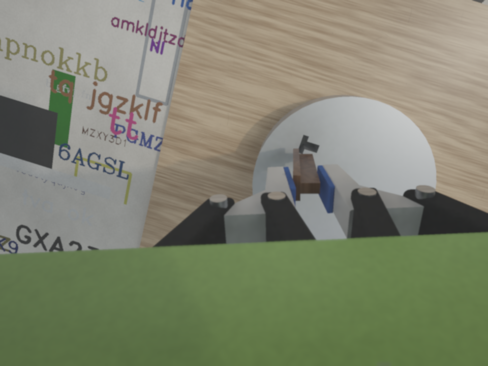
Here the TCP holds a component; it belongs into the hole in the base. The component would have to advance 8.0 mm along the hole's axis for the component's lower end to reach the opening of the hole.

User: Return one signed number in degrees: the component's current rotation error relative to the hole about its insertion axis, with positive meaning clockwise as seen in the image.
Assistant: -19
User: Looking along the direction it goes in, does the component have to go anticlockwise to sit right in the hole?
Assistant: No
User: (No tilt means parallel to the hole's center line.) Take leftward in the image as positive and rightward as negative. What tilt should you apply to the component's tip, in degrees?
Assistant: 2°
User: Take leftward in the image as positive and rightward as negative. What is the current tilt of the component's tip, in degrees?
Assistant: -2°
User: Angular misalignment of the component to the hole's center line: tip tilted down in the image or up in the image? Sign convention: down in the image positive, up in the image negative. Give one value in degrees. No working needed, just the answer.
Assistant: 1
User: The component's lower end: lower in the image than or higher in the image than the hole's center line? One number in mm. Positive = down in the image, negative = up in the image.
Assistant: 3.5
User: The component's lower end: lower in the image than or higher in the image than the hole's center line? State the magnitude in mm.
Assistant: 3.5 mm lower
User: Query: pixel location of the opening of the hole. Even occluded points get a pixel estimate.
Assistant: (309, 146)
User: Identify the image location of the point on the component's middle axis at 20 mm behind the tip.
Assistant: (304, 168)
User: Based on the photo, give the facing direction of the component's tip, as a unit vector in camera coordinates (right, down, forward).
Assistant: [0.14, -0.28, 0.95]
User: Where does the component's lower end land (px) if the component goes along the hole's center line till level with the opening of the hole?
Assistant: (301, 153)
